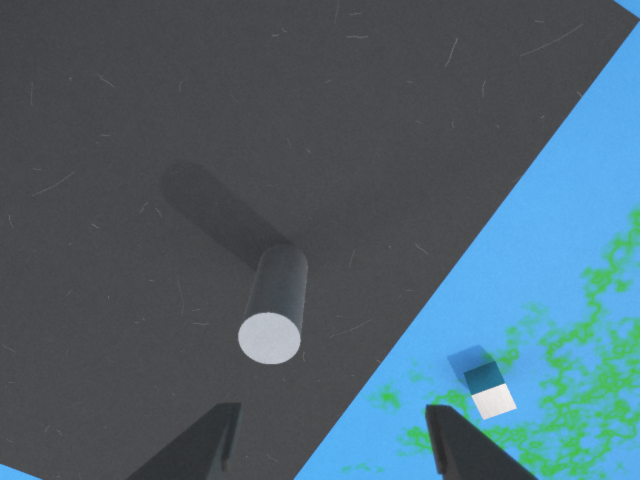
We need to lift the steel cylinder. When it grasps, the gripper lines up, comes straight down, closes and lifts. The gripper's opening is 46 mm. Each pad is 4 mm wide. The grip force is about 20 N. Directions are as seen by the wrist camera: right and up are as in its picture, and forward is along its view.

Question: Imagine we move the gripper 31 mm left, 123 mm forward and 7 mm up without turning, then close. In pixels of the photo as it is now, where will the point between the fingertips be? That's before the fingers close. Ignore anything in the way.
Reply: [264, 312]

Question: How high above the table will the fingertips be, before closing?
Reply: 47 mm

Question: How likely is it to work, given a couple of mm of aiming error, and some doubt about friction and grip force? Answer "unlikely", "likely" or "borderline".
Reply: likely
